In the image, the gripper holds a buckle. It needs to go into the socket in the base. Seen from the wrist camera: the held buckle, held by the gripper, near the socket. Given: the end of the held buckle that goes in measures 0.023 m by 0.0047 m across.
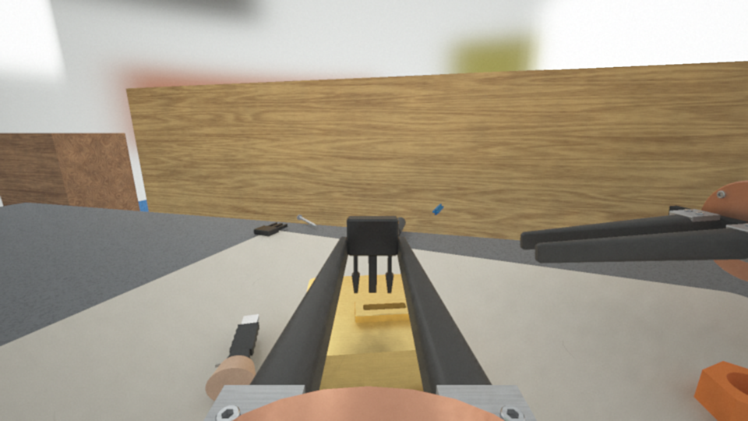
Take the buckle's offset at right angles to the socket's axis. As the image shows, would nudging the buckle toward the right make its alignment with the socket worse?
No
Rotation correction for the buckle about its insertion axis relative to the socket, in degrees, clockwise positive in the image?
-5
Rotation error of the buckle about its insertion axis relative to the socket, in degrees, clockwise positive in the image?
+5
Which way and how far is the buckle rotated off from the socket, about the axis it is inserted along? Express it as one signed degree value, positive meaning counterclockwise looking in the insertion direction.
-5°
